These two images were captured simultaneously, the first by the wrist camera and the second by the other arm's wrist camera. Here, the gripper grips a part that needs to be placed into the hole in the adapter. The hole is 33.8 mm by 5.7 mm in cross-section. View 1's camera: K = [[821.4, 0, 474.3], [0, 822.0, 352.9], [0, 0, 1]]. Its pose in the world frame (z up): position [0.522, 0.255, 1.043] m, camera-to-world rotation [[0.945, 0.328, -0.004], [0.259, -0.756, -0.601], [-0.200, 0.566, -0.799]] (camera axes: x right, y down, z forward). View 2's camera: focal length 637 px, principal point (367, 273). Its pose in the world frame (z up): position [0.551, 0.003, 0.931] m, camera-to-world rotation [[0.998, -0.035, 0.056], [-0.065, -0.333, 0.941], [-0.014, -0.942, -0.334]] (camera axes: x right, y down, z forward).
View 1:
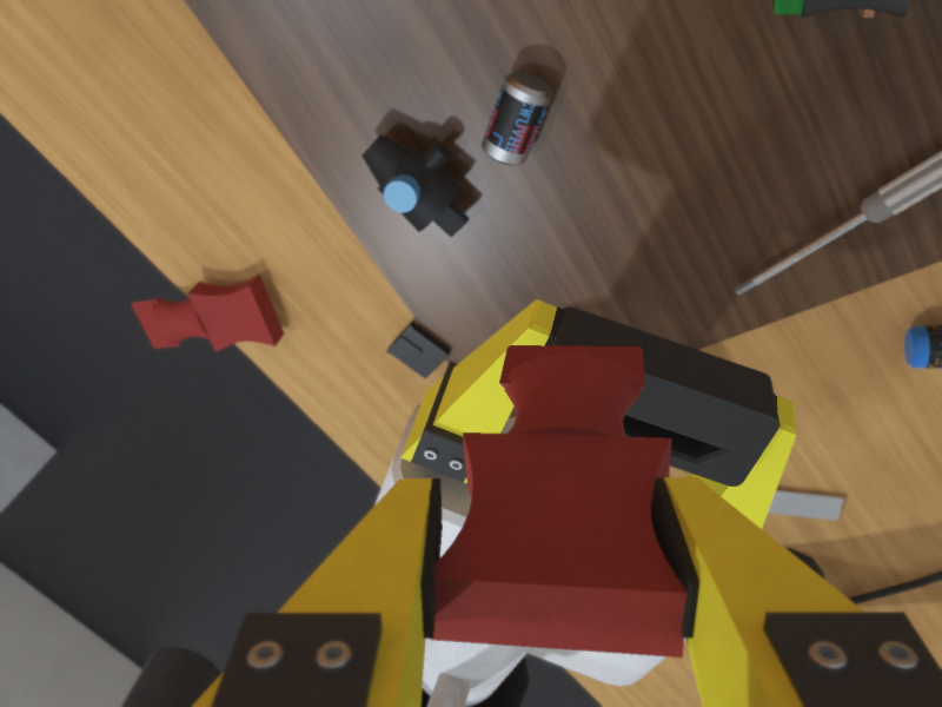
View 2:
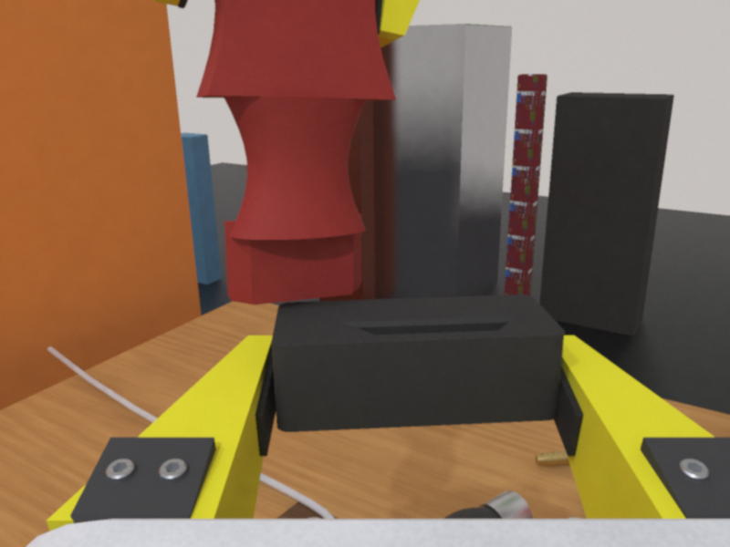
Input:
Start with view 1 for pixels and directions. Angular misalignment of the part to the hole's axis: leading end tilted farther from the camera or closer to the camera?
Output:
Farther

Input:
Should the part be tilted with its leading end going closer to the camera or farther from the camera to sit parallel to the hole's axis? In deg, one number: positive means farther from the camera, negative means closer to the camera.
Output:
-3

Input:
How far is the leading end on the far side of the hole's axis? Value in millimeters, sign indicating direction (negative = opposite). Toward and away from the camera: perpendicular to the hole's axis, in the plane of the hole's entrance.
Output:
-25

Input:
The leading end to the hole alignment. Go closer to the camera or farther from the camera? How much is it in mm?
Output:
25 mm farther

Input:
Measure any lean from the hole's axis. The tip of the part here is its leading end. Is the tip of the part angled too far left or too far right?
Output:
Too far left

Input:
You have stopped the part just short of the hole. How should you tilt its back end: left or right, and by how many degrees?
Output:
Left, 2°

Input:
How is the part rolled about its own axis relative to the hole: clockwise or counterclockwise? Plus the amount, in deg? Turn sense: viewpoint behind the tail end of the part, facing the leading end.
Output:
20 degrees counterclockwise

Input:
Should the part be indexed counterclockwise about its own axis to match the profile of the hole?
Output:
No
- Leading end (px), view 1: (574, 354)
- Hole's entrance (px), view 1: (656, 437)
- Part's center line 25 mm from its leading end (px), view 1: (569, 410)
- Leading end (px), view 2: (301, 296)
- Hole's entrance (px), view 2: (433, 325)
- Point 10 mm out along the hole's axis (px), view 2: (434, 280)
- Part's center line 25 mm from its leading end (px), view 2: (299, 188)
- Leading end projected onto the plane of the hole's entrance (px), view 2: (301, 302)
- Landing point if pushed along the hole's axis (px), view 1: (574, 351)
